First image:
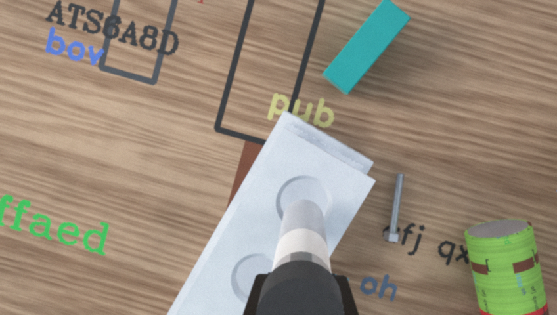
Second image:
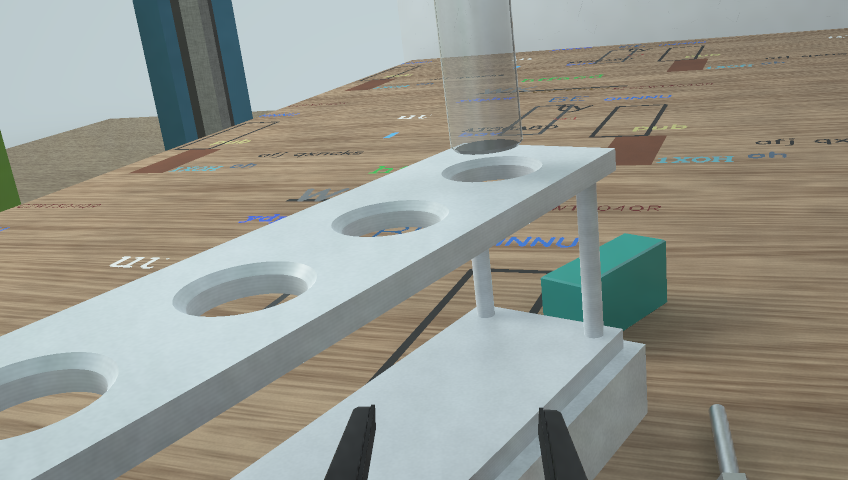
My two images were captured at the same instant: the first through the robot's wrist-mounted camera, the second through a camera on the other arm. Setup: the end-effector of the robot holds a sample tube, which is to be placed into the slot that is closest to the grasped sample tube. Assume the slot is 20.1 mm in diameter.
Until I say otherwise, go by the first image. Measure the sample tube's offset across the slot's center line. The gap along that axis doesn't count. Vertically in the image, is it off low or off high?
Low
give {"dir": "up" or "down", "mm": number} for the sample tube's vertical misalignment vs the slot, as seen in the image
{"dir": "down", "mm": 5.1}
